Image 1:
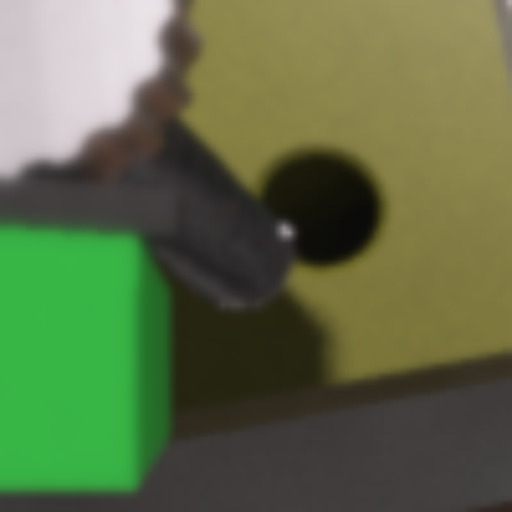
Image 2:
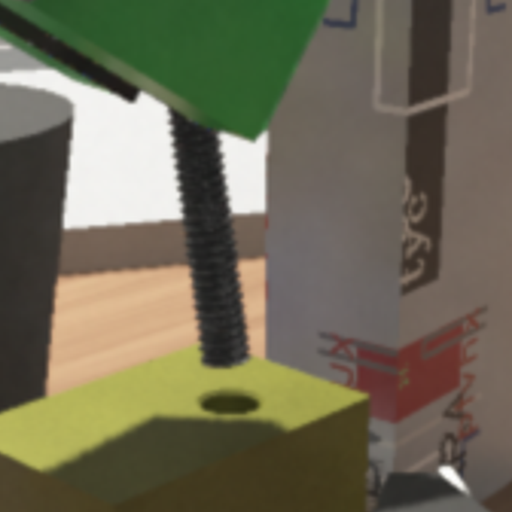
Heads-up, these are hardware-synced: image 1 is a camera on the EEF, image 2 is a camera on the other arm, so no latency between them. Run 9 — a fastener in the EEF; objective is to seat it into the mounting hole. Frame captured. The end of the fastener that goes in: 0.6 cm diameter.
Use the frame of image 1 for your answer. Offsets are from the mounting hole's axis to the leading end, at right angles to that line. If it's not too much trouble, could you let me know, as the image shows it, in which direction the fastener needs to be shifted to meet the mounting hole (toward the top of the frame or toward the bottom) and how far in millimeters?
Toward the top of the frame, 3.7 mm
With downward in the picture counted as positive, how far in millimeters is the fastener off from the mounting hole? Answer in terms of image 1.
+3.7 mm
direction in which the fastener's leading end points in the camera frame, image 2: [0.14, 0.94, 0.30]
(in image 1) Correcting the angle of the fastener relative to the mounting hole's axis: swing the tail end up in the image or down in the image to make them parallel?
down
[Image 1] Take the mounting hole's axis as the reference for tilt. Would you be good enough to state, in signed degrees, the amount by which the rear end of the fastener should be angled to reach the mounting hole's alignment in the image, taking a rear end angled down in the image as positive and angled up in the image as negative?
+9°
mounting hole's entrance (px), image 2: (230, 401)
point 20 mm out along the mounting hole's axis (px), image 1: (251, 166)
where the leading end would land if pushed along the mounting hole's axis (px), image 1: (265, 269)
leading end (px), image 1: (241, 259)
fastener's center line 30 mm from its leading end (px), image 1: (65, 93)
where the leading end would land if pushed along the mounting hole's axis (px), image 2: (227, 417)
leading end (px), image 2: (226, 362)
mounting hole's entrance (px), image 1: (318, 210)
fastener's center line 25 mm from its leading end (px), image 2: (196, 140)
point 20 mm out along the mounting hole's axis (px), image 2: (229, 236)
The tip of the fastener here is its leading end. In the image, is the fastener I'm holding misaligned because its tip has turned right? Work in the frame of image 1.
Yes
